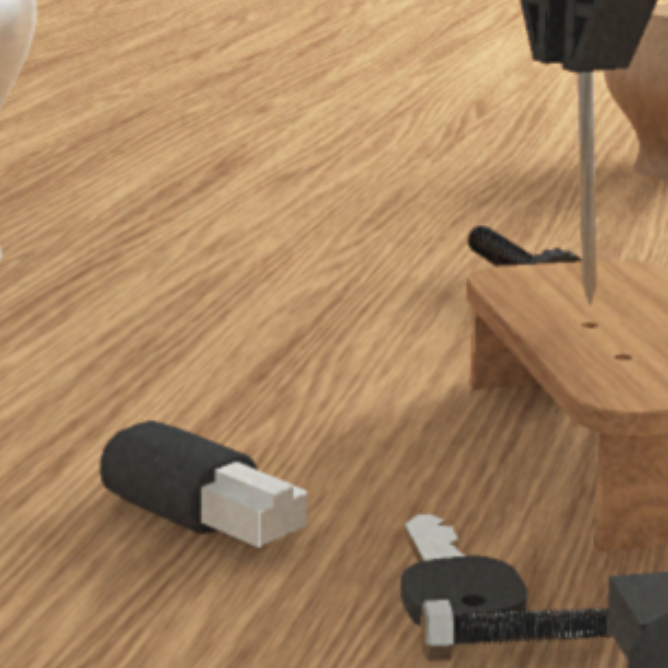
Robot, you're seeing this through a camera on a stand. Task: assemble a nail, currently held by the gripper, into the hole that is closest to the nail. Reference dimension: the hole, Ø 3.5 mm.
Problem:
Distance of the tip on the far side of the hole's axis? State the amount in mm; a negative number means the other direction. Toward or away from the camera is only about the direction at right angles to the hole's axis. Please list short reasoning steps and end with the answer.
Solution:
Tip at [590, 305], hole at [589, 325]
Gap along the axis ≈ 4.1 mm
Pushed straight in, it lands at [589, 325]
Its miss has a component of 0.1 px to the near side
Scale that way ≈ 1.61 px/mm
Offset = 0.1 / 1.61 = 0.1 mm
Final answer: -0.1
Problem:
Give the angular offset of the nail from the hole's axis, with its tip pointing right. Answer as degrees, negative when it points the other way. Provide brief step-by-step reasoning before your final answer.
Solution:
Tip at [590, 305]
30 mm back along its center line: [587, 158]
If it were straight, that would be at [596, 159]
The difference has a component of 9.8 px left
At about 5.12 px/mm, that's 9.8 / 5.12 = 1.9 mm
Its top leans asin(1.9 / 30) = 4° that way, so its tip points right
Final answer: 4
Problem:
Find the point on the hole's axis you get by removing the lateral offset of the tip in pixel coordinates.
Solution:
[590, 305]
